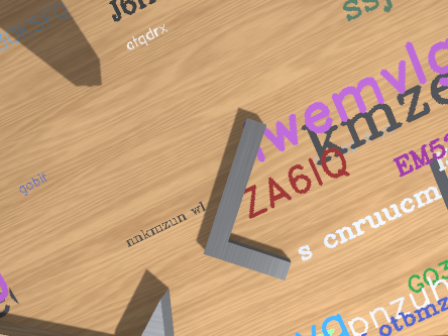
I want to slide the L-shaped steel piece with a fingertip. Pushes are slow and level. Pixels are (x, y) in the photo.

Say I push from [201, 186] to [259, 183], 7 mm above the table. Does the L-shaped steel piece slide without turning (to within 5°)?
No.
